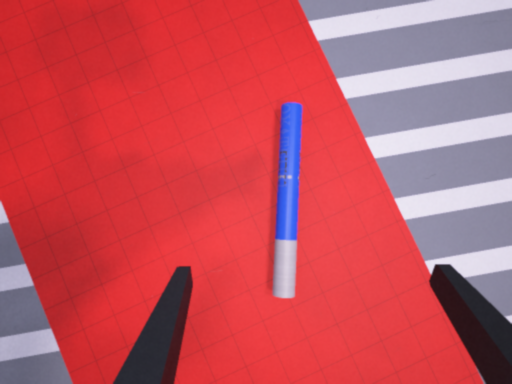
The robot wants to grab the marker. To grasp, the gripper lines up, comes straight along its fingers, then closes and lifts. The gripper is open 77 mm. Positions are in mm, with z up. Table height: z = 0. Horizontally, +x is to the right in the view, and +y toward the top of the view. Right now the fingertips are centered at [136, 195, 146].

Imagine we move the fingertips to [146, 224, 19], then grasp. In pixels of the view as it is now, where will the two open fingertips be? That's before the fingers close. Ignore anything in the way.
[241, 202] and [350, 201]

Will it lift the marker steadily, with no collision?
No.
